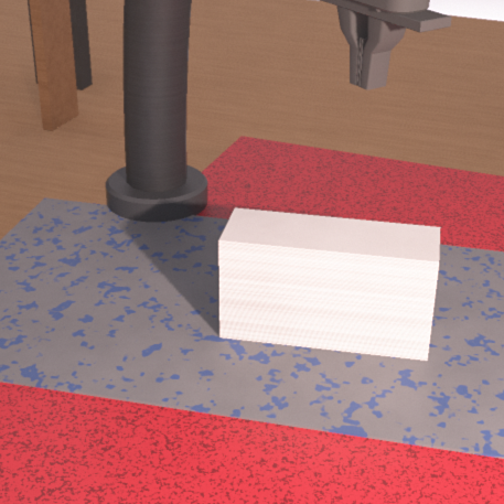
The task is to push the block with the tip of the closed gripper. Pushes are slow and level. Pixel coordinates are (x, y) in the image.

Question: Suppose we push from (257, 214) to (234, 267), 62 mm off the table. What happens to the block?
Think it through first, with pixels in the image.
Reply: In the image, it goes mostly down.
The center of mass is at (329, 282). Projected to the push's height, it's at (331, 251).
The push's line passes left of the center of mass.
Pushing down, left of the center of mass, turns it counterclockwise.
Answer: It slides, and turns counterclockwise by about 40° (seen from above).
